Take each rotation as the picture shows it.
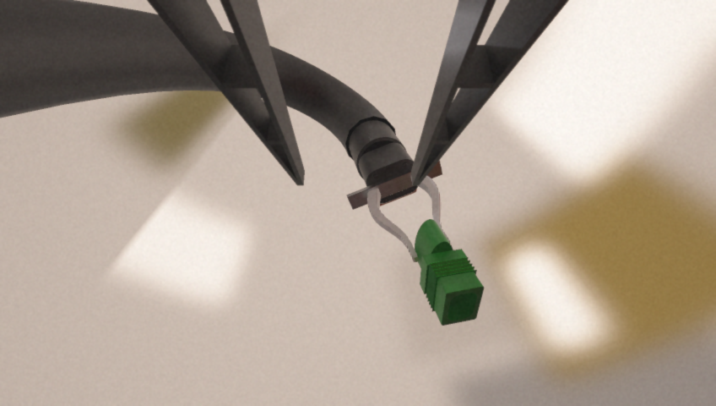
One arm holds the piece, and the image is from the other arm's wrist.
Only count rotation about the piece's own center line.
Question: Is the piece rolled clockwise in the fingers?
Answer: yes
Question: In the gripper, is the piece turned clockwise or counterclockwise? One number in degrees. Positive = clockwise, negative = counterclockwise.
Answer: +16
